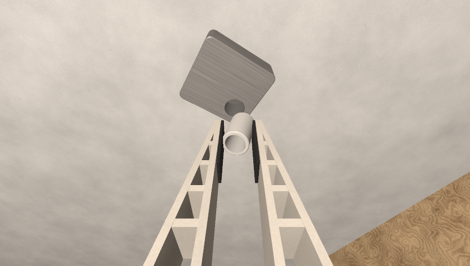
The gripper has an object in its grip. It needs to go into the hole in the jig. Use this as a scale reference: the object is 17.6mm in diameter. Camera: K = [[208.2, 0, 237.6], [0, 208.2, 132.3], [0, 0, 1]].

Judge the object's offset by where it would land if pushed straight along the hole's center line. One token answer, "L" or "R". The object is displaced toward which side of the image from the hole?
R

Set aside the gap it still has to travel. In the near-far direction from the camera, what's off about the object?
It's too near the camera.

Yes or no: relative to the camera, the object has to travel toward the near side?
No

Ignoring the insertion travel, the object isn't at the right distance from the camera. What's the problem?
It's too close to the camera.

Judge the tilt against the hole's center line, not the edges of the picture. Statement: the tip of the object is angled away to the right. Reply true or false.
true

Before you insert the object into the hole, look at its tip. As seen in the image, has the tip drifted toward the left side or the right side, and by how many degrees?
The right side, 11 degrees

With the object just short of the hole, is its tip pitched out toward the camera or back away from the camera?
Back away from the camera
